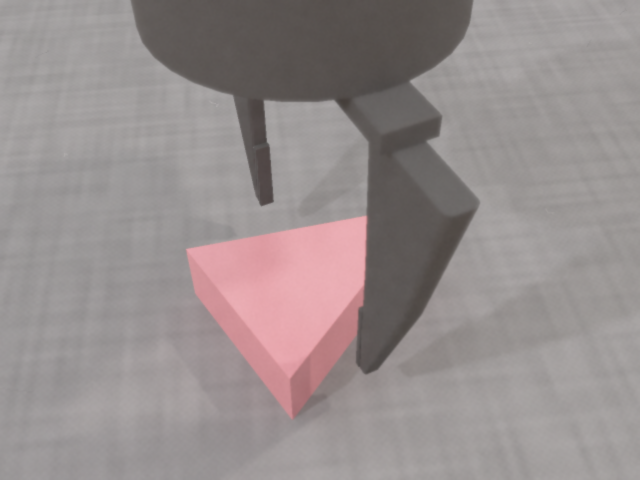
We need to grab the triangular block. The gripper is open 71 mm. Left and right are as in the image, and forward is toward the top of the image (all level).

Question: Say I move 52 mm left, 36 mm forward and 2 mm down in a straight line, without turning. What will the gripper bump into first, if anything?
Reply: The triangular block
